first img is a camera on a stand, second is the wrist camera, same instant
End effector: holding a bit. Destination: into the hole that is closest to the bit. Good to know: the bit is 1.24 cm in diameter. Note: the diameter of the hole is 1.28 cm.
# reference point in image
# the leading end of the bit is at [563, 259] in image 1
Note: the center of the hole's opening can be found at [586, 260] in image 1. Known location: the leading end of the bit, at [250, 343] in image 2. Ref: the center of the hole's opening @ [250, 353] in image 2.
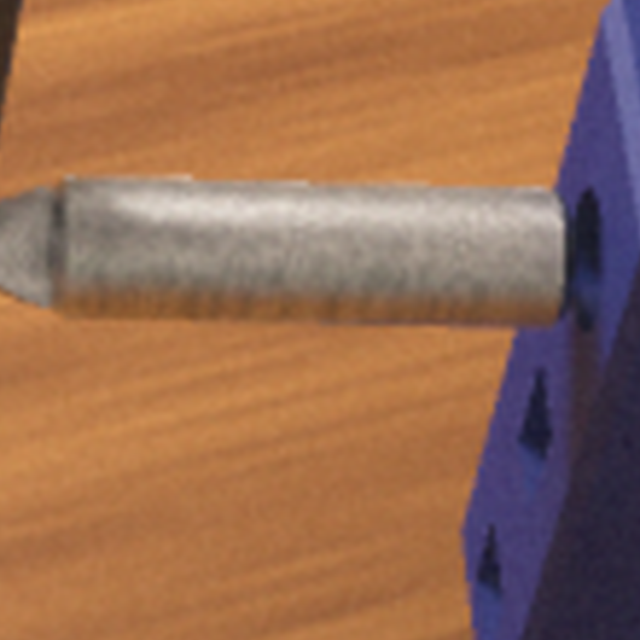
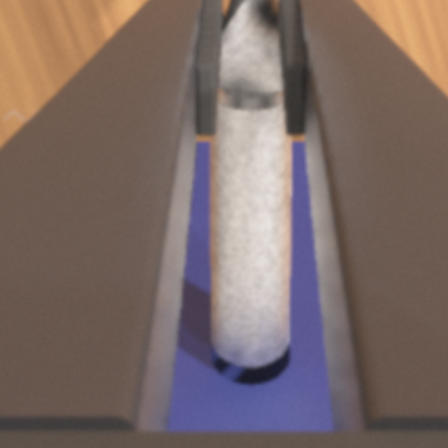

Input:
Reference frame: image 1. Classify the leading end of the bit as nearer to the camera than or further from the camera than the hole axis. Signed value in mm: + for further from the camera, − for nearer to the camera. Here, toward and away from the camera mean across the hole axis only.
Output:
-0.2
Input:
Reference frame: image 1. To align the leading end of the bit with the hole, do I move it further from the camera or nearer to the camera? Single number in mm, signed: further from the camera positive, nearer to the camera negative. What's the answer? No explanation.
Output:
0.2
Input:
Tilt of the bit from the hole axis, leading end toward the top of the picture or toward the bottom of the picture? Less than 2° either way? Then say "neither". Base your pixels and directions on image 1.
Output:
neither
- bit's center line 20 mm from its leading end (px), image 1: [335, 253]
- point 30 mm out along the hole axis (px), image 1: [245, 252]
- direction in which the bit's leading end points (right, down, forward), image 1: [1.00, 0.03, 0.04]
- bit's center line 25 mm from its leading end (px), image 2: [250, 202]
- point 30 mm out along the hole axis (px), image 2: [250, 185]
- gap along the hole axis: 2.1 mm
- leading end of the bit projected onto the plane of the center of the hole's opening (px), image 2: [250, 354]
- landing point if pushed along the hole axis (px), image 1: [587, 259]
